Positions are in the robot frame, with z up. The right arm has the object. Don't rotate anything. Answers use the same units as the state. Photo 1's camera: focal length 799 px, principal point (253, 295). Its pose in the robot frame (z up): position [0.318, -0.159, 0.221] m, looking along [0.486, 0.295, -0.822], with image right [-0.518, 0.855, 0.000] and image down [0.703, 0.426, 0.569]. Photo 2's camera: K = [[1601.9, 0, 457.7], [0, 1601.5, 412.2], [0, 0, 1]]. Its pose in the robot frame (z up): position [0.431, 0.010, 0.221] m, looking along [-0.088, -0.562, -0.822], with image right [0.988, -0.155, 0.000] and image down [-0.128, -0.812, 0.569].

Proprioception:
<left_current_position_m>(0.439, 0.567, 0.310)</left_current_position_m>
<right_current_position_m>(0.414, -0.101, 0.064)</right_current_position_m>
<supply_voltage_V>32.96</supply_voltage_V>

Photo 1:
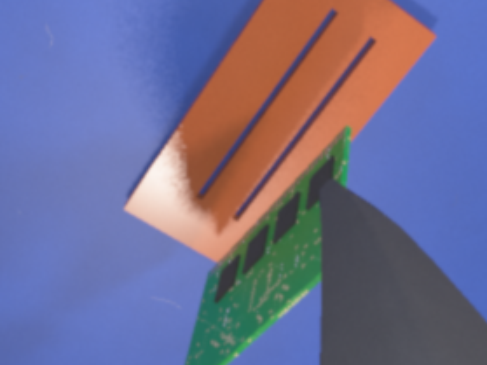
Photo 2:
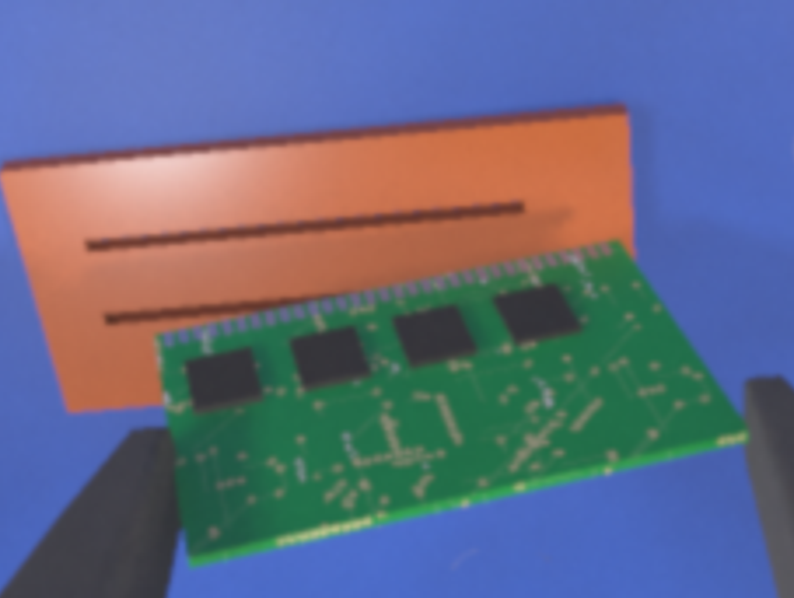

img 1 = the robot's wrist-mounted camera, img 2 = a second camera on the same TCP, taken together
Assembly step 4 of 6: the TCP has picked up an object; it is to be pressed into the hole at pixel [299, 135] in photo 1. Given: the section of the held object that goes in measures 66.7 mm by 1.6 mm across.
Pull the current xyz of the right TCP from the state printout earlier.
(0.414, -0.101, 0.064)
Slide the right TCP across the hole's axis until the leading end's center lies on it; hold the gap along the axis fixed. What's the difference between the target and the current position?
(-0.014, 0.001, 0.000)
